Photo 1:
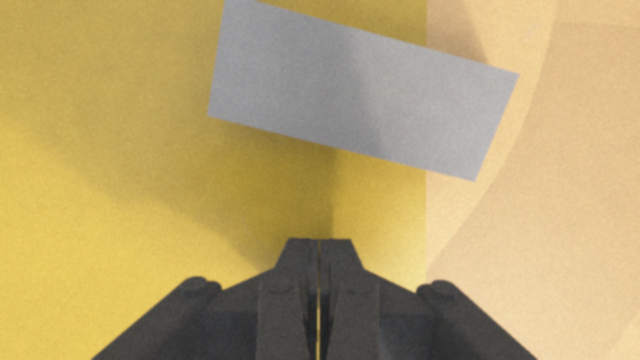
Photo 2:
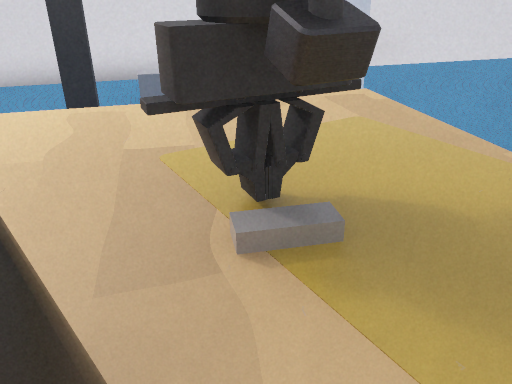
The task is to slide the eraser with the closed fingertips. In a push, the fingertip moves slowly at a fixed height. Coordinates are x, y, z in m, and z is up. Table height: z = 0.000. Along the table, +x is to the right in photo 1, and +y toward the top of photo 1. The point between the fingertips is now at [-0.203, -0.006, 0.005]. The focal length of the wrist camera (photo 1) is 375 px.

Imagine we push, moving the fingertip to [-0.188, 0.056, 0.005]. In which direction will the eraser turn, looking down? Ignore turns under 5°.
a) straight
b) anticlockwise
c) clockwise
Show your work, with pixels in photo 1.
The push goes from [319, 280] to [395, 9].
In photo 1, it goes mostly up.
The center of mass is at [357, 91].
The push's line passes right of the center of mass.
Pushing up, right of the center of mass, turns it counterclockwise.
Answer: b
